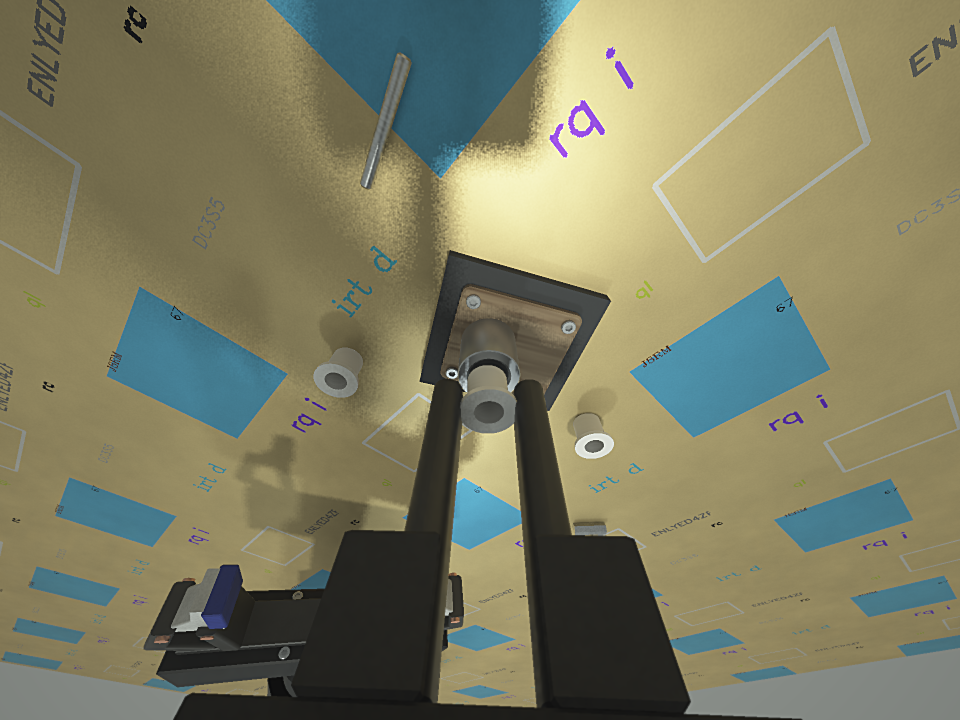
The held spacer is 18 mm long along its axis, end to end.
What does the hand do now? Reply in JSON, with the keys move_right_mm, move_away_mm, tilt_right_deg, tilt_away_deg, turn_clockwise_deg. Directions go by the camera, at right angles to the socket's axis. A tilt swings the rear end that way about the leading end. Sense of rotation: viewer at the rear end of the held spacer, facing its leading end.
{"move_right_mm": 0.7, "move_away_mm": -0.5, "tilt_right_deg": -2, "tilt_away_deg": 1, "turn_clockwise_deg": 0}
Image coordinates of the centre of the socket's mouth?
(488, 377)
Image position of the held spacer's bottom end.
(487, 381)
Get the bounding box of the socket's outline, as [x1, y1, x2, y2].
[469, 360, 508, 391]
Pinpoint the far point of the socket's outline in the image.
(489, 392)
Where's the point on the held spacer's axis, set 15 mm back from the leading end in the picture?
(488, 407)
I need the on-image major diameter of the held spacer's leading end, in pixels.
39 px
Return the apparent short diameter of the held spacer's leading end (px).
31 px
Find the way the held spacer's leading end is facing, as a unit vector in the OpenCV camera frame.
[-0.01, -0.56, 0.83]
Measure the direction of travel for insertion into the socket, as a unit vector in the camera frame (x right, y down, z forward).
[0.02, -0.58, 0.81]
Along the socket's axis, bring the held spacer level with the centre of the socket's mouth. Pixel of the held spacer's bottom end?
(487, 377)
